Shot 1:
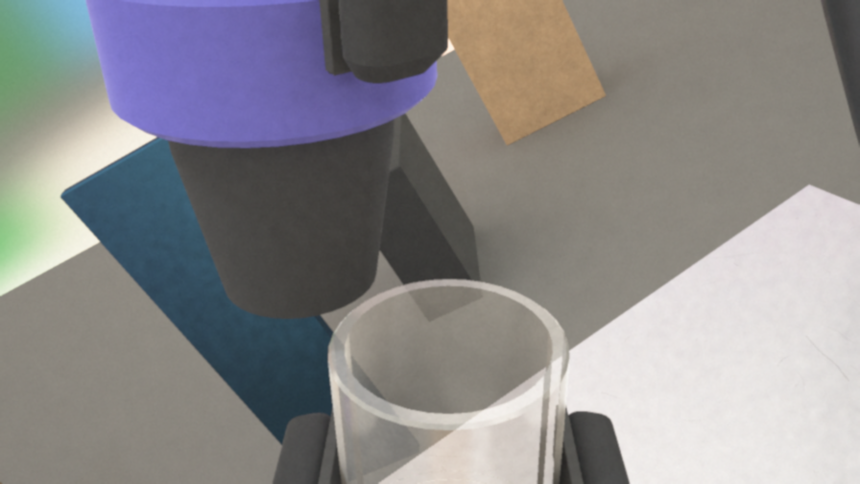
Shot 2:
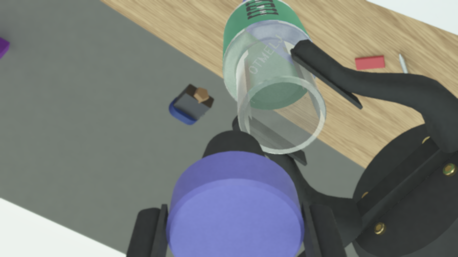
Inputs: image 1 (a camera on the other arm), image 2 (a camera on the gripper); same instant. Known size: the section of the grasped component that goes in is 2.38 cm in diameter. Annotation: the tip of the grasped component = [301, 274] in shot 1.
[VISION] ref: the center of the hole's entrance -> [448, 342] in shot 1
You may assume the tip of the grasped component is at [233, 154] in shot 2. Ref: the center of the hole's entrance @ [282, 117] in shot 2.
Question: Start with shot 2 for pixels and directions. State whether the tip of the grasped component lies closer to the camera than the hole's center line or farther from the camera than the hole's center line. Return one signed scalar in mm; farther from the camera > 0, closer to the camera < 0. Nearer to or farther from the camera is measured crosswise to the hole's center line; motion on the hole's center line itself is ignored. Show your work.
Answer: Shot 2: tip at [233, 154], hole at [282, 117]
Shot 1: tip at [301, 274], hole at [448, 342]
Let g be the gap along the axis, d the offset away from shot 2's camera, and s the offset to the right in shot 2
s ≈ -16.7 mm
In shot 2 it looks 7.9 mm out along the axis: 0.48 g + 0.87 d + 0.12 s = 7.9
In shot 1 it looks 8.2 mm out along the axis: 0.8 g - 0.42 d - 0.44 s = 8.2
Solving: g = 5.5 mm, d = 8.4 mm
Final answer: 8.4
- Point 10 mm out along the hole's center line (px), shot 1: [447, 269]
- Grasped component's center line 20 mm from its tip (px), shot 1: [282, 116]
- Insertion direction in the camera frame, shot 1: [0.02, 0.87, 0.50]
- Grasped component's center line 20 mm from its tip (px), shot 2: [234, 194]
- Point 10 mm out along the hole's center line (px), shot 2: [286, 133]
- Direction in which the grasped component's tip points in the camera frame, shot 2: [-0.01, -0.48, 0.88]
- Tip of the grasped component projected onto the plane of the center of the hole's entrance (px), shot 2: [233, 145]
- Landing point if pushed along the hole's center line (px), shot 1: [306, 313]
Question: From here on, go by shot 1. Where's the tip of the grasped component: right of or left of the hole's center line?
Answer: Left
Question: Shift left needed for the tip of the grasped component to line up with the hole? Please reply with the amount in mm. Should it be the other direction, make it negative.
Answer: -16.7
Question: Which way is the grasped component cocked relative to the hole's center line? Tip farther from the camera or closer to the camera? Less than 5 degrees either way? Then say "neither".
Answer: neither
